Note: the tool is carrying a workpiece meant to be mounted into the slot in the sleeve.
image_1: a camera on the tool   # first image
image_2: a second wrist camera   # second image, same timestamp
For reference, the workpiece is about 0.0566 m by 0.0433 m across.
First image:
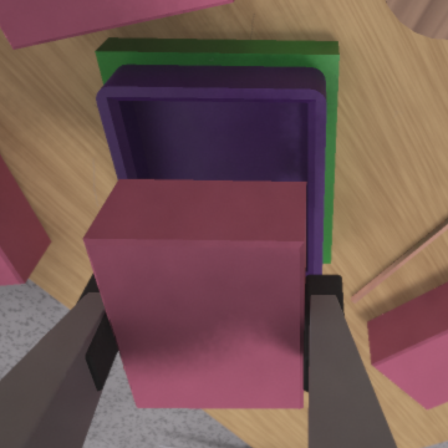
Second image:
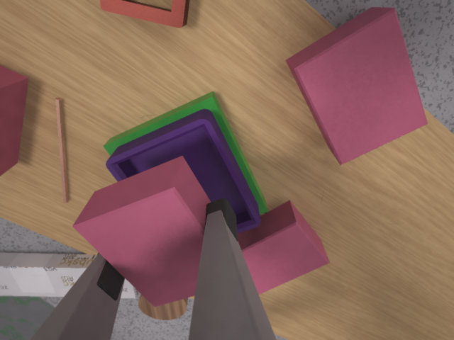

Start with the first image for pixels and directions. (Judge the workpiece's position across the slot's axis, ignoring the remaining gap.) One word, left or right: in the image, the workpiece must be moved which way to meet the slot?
left
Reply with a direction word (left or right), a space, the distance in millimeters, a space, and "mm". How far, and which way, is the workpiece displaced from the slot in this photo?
right 4.1 mm
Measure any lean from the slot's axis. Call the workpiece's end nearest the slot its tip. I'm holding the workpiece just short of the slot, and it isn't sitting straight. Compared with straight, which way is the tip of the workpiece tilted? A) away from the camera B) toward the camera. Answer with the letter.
A
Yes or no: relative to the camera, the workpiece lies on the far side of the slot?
Yes
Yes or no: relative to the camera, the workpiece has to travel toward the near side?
Yes
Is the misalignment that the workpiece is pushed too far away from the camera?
Yes
